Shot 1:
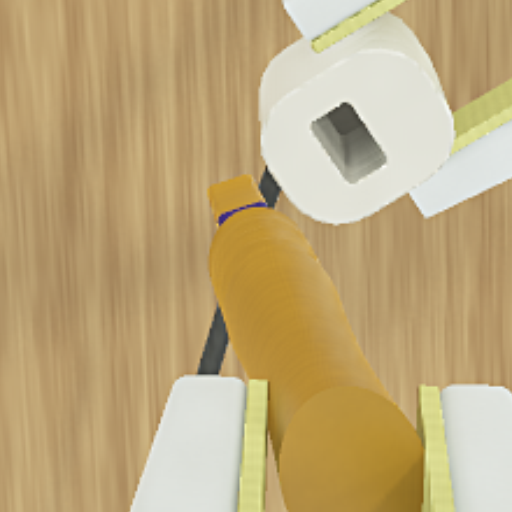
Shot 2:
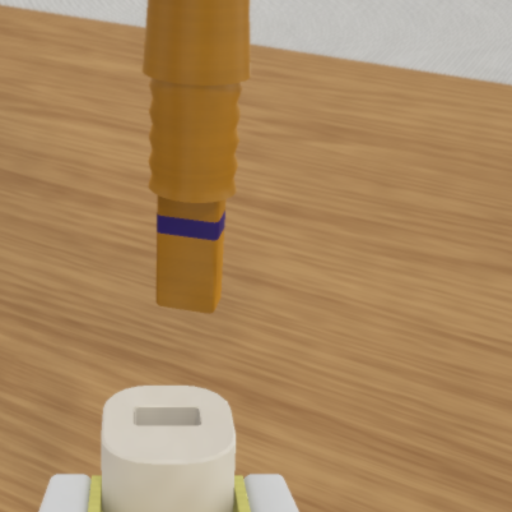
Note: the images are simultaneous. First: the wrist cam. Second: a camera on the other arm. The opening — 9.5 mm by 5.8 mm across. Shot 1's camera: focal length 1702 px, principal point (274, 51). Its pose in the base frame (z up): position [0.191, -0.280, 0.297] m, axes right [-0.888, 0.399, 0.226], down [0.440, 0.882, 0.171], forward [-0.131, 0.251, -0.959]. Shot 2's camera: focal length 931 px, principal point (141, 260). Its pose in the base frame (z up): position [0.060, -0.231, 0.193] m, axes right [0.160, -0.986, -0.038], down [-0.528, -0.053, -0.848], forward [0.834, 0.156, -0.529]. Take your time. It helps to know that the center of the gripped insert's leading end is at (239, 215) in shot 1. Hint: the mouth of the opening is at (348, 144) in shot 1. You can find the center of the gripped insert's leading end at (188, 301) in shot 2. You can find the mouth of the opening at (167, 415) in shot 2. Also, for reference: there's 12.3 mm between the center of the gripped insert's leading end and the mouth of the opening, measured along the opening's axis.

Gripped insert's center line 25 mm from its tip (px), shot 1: (269, 283)
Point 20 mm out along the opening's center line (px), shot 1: (359, 202)
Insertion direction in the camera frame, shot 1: [-0.01, -0.27, 0.96]
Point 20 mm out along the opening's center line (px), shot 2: (168, 285)
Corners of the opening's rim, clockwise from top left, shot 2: (134, 405), (199, 405), (201, 425), (134, 425)
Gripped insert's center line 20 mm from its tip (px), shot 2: (192, 181)
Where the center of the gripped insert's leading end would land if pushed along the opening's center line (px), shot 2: (187, 374)
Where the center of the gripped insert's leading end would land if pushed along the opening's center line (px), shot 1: (239, 179)
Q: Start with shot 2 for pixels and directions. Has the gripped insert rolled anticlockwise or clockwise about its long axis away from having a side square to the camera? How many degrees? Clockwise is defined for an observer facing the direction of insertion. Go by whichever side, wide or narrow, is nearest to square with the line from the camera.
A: Clockwise, 13°
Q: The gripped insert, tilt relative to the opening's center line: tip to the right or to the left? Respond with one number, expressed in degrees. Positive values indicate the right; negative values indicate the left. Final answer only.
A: -1
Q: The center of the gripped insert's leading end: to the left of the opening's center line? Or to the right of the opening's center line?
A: Right
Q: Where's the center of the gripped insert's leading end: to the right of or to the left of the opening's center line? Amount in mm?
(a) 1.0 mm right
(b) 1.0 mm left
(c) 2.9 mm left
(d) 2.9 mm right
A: d
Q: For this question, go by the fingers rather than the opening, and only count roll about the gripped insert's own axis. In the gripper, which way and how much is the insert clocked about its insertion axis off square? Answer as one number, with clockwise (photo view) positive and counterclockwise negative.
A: -18°
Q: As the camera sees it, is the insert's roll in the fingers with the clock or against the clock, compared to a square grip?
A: against the clock
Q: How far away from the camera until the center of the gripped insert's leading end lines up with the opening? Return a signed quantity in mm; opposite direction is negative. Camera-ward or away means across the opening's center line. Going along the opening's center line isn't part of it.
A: -13.7
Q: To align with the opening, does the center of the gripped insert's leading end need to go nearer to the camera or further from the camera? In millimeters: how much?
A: Nearer, 13.7 mm
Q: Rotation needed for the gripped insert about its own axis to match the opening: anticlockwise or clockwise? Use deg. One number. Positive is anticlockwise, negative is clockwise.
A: 17
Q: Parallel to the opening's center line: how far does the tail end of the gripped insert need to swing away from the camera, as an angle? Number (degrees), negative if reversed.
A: 9
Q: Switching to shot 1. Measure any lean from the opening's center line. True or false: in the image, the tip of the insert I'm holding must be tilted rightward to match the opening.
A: True
